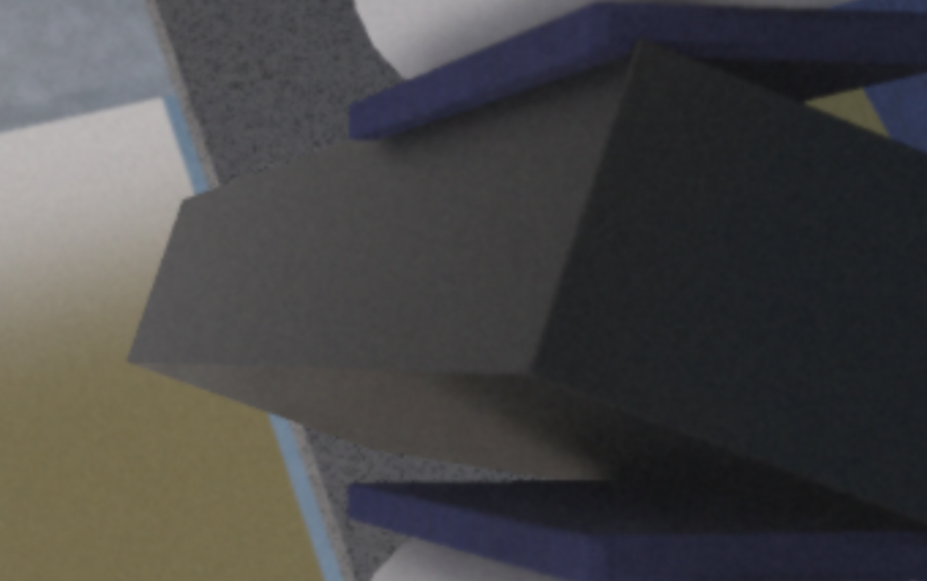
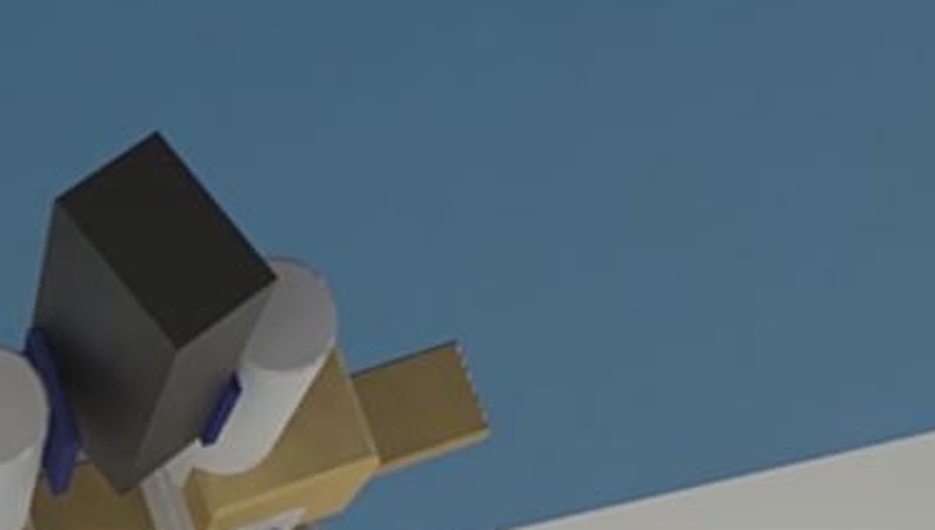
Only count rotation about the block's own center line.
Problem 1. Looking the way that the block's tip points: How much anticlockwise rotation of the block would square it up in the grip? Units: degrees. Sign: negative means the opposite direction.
19
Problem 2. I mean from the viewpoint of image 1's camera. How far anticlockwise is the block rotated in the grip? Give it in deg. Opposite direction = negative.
-19
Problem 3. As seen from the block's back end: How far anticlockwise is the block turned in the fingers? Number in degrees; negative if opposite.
-19
